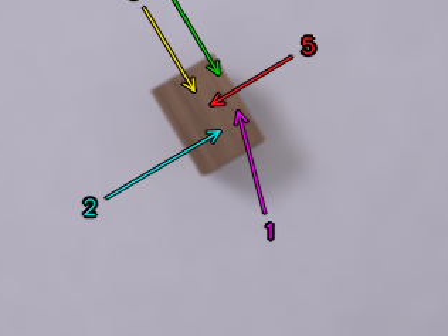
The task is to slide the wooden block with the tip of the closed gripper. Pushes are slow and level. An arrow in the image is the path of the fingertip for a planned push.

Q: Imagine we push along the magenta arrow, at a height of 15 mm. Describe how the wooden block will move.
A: It slides, and turns counterclockwise by about 35° (seen from above).
